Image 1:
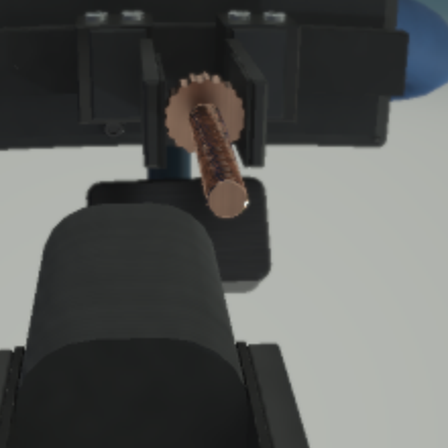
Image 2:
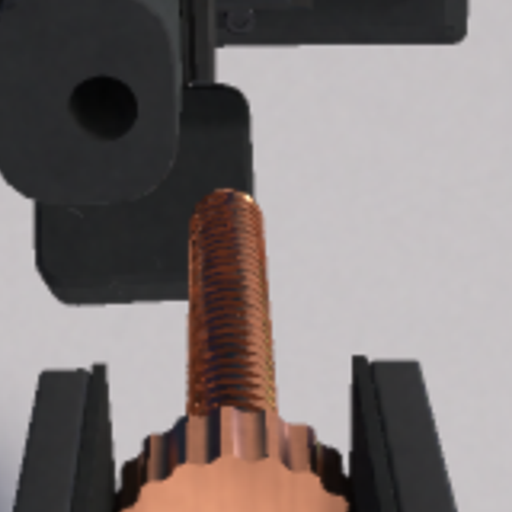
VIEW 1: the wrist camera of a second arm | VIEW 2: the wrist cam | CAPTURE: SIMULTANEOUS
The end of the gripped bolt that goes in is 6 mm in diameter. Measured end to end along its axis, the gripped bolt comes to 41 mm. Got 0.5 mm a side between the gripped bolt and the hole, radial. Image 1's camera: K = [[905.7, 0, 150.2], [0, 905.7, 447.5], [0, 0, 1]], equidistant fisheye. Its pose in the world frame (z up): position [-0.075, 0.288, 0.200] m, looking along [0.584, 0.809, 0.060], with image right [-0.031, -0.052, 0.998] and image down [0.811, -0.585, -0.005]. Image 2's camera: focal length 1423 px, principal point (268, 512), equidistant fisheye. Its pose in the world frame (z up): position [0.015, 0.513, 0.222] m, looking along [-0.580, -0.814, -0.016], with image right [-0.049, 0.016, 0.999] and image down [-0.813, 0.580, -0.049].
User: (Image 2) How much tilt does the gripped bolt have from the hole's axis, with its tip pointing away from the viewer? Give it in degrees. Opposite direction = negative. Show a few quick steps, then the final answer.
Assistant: Tip at (226, 220)
30 mm back along its center line: (232, 438)
If it were straight, that would be at (232, 414)
The difference has a component of 24.4 px away from the viewer
At about 13.64 px/mm, that's 24.4 / 13.64 = 1.8 mm
Its rear end leans asin(1.8 / 30) = 3° that way, so its tip points toward the viewer
Final answer: -3

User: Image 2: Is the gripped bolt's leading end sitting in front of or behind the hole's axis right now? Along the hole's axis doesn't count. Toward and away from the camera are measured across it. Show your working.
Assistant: Tip at (226, 220), hole at (102, 109)
Gap along the axis ≈ 28.8 mm
Pushed straight in, it lands at (223, 104)
Its miss has a component of 14.6 px toward the viewer
Scale that way ≈ 9.49 px/mm
Offset = 14.6 / 9.49 = 1.5 mm
Final answer: in front
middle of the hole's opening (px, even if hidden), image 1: (148, 289)
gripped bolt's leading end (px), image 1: (227, 200)
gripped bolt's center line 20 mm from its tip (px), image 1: (214, 150)
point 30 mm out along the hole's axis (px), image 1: (142, 197)
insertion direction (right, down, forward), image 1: [0.03, 0.58, -0.81]
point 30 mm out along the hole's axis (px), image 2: (77, 232)
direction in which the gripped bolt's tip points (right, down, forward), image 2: [-0.04, -0.63, 0.78]
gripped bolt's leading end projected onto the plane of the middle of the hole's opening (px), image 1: (254, 288)

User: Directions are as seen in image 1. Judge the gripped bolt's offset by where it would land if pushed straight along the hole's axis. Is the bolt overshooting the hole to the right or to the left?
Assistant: right
